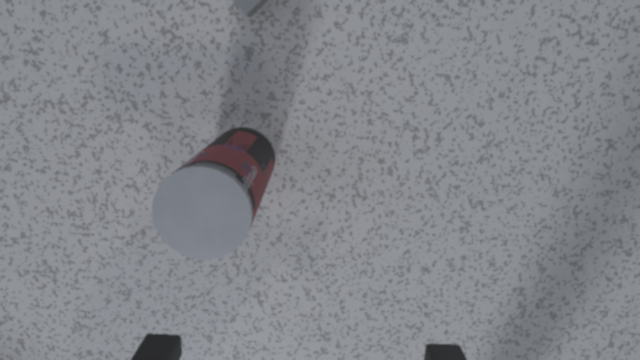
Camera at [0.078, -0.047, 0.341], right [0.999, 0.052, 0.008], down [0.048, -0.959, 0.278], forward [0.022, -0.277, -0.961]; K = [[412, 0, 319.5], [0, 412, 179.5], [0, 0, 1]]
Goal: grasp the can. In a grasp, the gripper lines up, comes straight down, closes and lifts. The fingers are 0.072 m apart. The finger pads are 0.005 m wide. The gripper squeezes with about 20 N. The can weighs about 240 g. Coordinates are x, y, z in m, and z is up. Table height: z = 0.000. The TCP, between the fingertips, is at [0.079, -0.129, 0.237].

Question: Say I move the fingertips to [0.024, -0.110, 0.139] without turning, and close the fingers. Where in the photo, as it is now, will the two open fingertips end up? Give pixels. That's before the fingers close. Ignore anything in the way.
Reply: [132, 180] and [273, 187]

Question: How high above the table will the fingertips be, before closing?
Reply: 0.139 m

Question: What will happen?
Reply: The fingers miss it, and close on air.

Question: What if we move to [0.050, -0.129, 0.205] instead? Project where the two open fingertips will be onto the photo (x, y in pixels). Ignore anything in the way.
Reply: [130, 284] and [326, 291]
